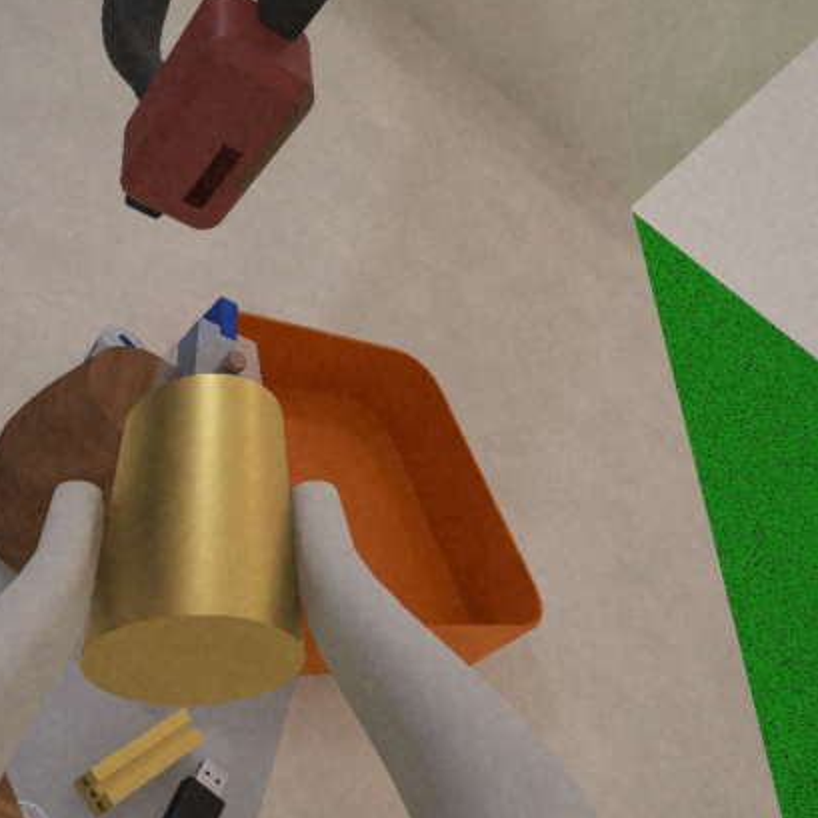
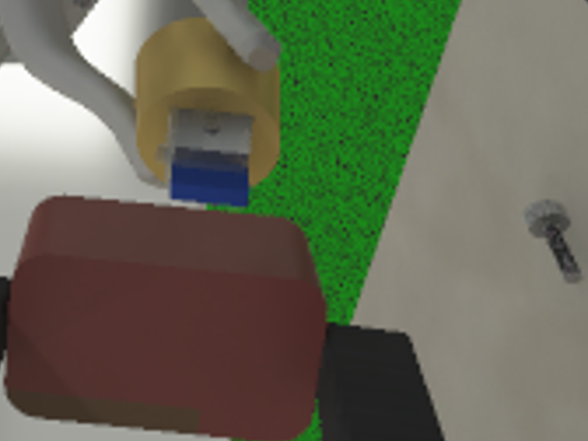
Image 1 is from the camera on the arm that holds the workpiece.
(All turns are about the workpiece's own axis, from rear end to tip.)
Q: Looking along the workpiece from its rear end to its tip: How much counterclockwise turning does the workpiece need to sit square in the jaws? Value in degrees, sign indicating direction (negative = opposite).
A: +32
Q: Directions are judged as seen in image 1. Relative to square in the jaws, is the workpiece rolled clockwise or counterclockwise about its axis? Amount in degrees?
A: clockwise, 32 deg
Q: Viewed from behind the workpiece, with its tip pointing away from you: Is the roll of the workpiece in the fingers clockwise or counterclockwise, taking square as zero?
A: clockwise
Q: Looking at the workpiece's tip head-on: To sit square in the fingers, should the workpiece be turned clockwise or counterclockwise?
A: clockwise
